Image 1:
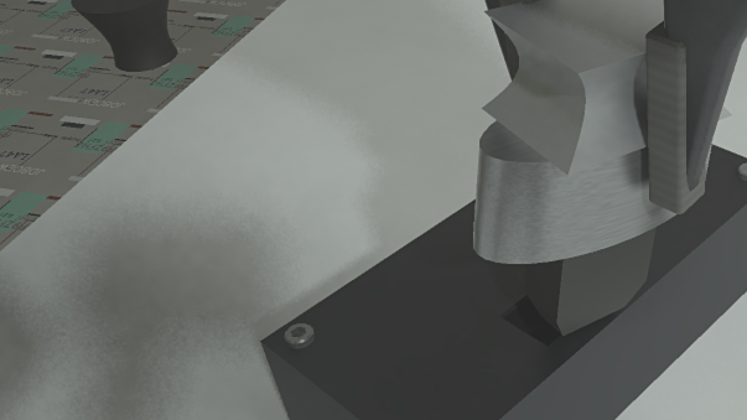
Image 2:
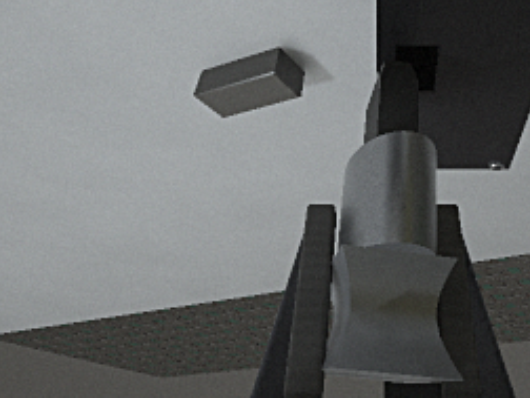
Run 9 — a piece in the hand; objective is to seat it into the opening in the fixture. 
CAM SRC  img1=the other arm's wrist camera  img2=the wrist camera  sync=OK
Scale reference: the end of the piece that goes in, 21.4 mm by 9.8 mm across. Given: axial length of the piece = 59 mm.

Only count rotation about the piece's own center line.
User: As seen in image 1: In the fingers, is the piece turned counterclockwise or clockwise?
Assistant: Clockwise

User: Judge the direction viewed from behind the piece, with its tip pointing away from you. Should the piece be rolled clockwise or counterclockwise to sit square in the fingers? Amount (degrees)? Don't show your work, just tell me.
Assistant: Counterclockwise, 11°

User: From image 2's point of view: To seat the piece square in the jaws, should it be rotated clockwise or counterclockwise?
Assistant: Counterclockwise
